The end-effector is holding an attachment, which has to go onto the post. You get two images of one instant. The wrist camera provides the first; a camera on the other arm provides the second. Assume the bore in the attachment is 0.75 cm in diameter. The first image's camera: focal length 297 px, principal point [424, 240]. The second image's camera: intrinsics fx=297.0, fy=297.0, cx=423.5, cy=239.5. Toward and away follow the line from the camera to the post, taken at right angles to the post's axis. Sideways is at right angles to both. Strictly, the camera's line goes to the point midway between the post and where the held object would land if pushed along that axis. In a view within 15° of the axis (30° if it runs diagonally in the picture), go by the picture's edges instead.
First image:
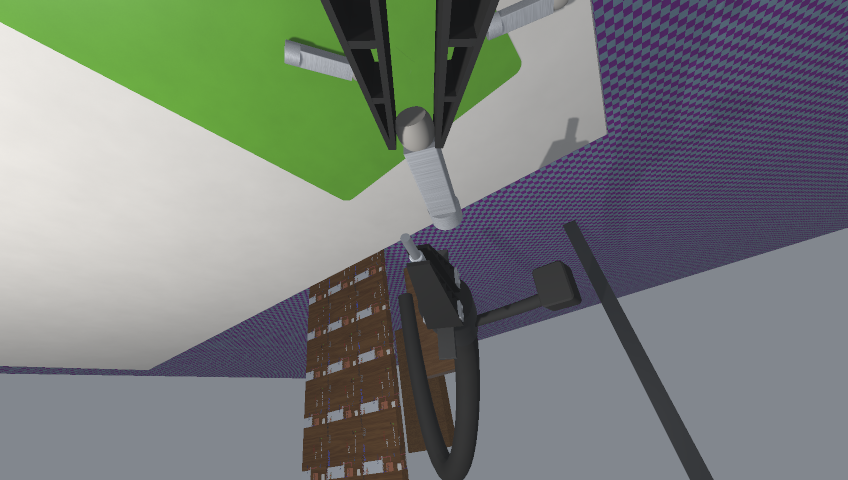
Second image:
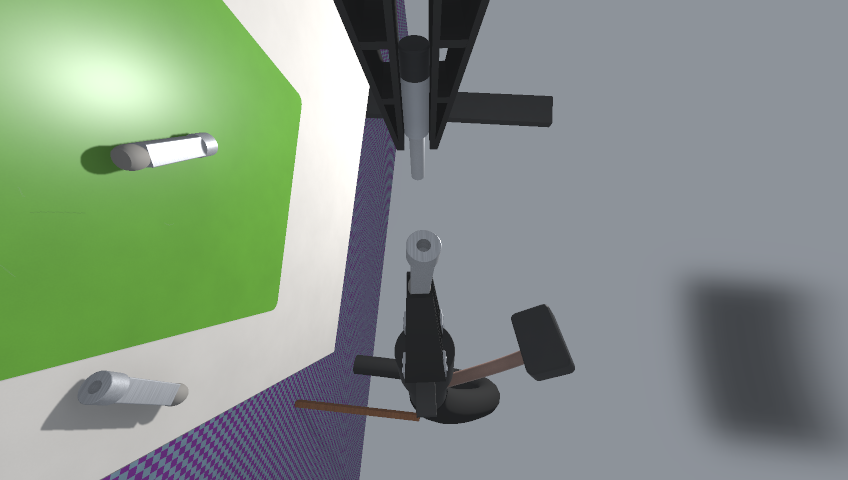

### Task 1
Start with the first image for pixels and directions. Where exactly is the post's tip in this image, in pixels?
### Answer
[405, 237]

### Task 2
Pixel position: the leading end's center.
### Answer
[447, 217]

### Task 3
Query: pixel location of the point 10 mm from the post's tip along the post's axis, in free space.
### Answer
[400, 229]

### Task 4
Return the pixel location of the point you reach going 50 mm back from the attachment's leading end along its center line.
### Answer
[424, 155]

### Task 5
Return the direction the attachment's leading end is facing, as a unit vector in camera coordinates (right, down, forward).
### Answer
[0.28, 0.53, 0.80]

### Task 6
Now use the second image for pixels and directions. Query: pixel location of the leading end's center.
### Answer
[423, 245]

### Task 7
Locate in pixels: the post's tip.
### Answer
[418, 175]

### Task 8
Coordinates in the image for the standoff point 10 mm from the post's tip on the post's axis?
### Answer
[418, 187]

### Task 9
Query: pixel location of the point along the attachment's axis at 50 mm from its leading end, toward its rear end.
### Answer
[420, 278]

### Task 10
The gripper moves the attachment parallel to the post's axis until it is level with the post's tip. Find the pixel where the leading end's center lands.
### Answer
[423, 227]

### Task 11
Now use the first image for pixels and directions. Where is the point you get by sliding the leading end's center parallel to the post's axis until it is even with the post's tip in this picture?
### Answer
[452, 232]

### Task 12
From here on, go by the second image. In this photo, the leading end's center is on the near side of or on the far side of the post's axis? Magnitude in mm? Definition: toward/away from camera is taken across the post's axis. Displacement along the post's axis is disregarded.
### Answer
Near side, 32.1 mm

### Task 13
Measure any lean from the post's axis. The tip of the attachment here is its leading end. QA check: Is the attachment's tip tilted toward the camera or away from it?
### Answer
The tip is tilted 1.9° toward the camera.

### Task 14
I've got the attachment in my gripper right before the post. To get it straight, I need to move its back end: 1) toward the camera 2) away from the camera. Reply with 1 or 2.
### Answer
1

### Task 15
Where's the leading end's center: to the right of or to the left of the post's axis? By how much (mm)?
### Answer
Right, 2.1 mm

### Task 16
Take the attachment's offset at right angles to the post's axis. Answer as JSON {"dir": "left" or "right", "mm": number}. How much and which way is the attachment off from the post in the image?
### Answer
{"dir": "right", "mm": 2.1}

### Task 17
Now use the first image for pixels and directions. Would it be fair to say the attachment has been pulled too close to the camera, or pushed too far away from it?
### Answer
pulled

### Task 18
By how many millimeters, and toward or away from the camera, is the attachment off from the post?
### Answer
11.9 mm toward the camera.
